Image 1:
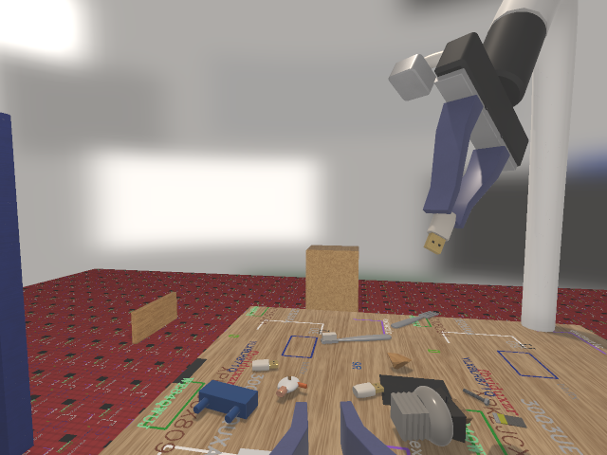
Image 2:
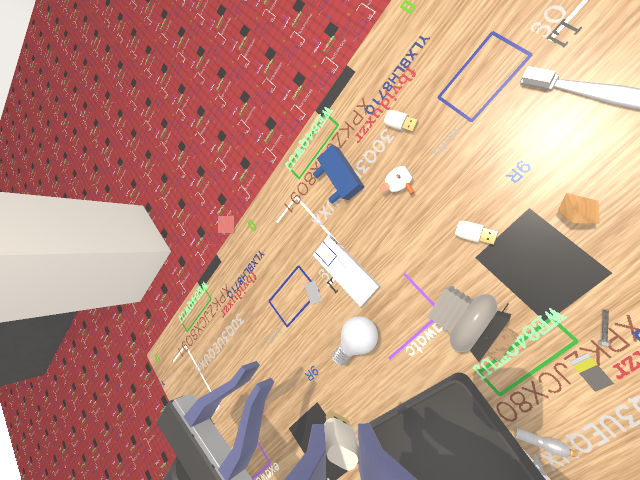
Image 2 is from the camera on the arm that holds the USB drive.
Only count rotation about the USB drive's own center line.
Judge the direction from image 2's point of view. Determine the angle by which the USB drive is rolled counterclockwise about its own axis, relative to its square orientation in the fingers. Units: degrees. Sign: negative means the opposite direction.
-29
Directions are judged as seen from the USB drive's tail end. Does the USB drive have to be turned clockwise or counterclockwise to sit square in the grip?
Counterclockwise
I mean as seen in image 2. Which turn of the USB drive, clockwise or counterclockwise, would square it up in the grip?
Counterclockwise
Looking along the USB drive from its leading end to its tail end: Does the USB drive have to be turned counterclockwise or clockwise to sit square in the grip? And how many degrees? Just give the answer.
Clockwise, 29°
